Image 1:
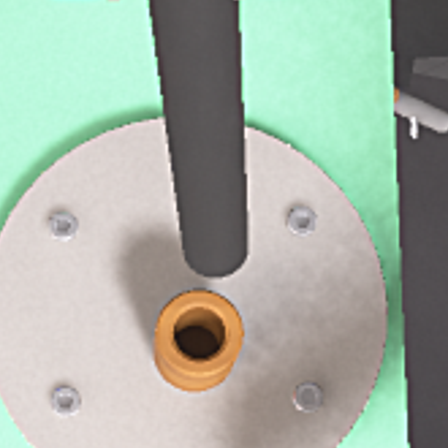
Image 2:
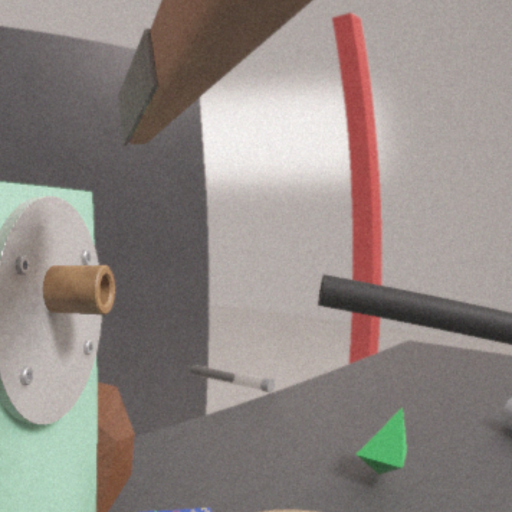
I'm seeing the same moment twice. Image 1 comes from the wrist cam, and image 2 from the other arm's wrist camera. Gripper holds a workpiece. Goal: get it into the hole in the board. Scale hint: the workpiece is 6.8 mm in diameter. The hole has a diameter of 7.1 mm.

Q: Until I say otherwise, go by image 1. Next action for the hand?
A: Swing the workpiece's rear end 5° right and 9° down in the image, pivoting on its tip. Move the workpiece 1.0 mm right and 1.0 mm up in the image. Then push it straight in.
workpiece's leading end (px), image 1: [215, 247]
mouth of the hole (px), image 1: [199, 332]
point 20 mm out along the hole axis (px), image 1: [208, 300]
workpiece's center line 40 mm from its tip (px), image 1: [197, 45]
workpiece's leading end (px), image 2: [321, 290]
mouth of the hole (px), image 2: [106, 290]
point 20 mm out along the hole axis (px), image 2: [186, 292]
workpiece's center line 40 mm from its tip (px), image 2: [484, 322]
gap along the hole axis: 50.8 mm
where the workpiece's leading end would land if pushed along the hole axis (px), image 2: [107, 285]
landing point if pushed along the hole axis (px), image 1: [192, 339]
